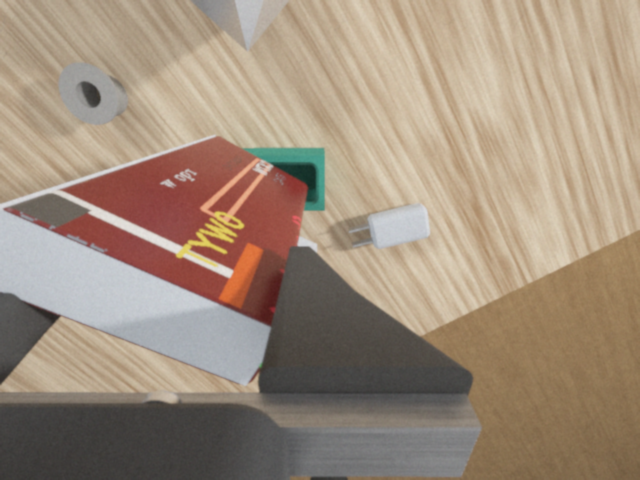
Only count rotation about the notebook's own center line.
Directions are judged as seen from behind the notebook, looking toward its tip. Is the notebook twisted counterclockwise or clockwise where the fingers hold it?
Clockwise
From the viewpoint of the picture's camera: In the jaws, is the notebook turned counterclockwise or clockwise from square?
Clockwise
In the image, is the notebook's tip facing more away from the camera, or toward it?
Away
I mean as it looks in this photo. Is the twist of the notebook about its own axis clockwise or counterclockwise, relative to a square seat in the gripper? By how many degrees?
30° clockwise
